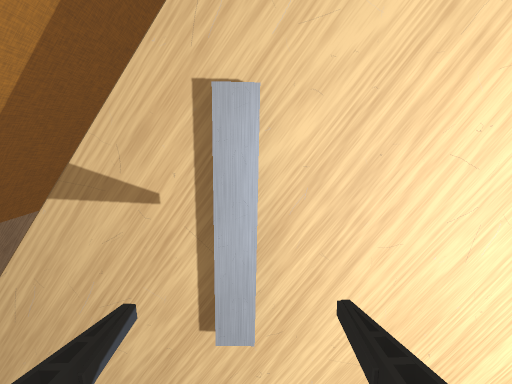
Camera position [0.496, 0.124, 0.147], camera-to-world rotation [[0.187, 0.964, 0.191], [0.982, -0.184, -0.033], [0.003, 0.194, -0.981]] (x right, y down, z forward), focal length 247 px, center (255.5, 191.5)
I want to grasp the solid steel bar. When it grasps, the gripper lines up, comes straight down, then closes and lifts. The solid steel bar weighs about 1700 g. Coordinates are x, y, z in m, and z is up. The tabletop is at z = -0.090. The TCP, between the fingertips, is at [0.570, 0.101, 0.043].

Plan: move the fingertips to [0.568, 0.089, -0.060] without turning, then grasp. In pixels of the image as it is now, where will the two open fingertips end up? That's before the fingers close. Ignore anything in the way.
[177, 233] and [284, 231]

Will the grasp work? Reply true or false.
false
